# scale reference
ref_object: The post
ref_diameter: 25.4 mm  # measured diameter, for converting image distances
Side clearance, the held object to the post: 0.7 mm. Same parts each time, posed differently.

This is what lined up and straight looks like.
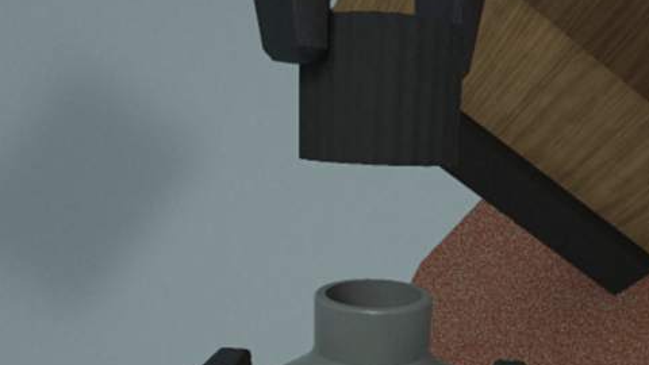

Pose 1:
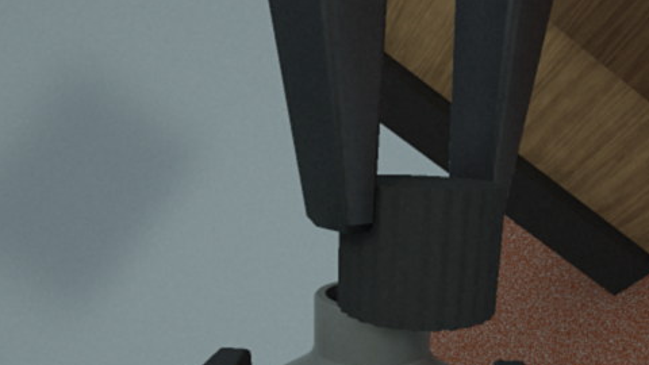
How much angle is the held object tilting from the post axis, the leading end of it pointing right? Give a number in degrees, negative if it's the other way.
0.0
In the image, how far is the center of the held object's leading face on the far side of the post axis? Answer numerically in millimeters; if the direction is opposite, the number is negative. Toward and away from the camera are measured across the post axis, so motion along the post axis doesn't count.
-7.8
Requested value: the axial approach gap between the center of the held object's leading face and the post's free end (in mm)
0.2 mm

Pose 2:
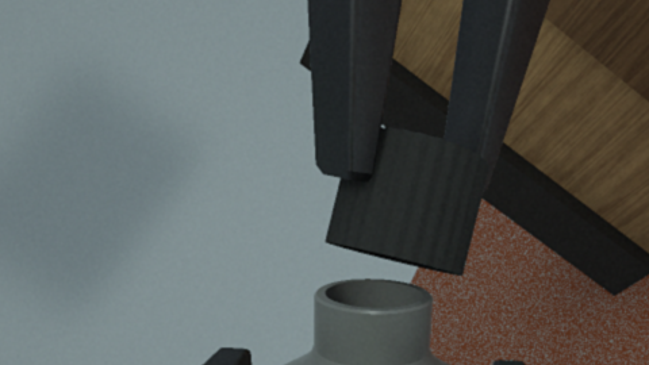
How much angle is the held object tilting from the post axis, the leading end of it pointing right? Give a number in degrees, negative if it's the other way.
-11.6
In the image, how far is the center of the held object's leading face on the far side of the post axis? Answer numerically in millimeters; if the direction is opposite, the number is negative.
6.7
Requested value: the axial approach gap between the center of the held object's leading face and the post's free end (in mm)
6.1 mm

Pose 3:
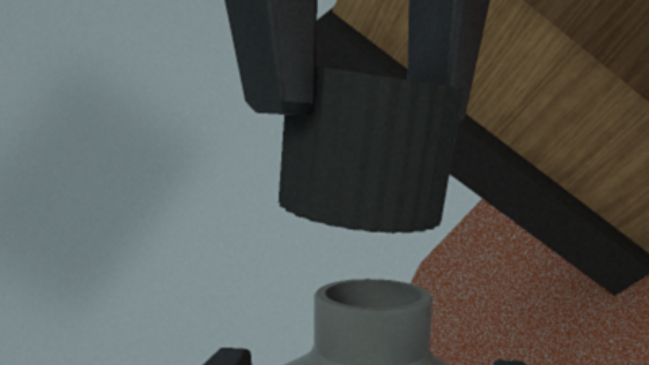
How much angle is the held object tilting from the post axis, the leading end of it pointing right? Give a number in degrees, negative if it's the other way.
-5.3
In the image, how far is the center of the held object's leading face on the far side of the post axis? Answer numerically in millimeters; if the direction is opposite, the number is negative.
-6.7
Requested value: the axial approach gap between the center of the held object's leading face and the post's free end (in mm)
18.6 mm

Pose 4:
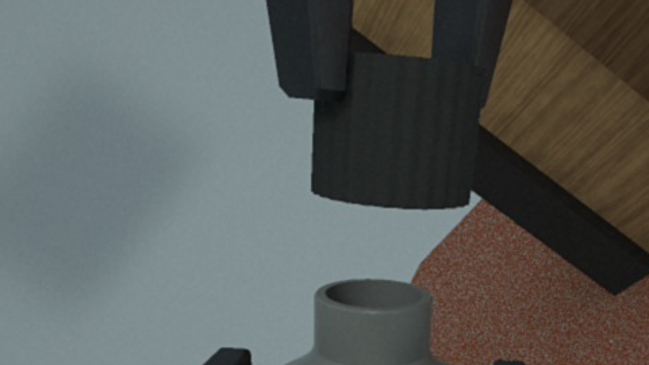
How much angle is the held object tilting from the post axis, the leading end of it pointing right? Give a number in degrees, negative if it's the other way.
-2.1
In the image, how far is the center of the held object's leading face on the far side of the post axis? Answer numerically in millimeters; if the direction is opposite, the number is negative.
-3.1
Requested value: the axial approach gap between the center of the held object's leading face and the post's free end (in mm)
21.2 mm

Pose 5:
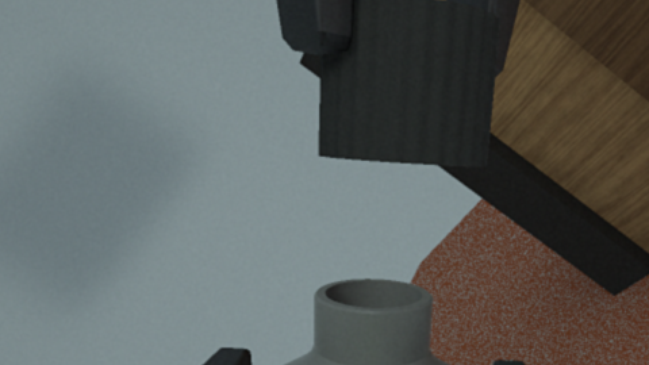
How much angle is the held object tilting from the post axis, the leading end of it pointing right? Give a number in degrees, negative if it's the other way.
-1.0
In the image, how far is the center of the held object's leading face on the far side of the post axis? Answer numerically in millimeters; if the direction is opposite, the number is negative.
-7.6
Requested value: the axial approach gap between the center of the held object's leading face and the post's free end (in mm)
28.2 mm

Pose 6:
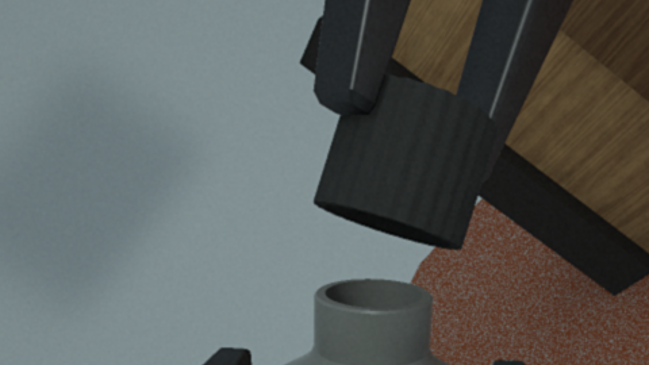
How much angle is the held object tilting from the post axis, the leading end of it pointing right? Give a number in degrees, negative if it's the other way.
-15.2
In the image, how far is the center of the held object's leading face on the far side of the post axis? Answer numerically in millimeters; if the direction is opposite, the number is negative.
-2.3
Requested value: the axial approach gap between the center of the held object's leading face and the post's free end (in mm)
14.8 mm
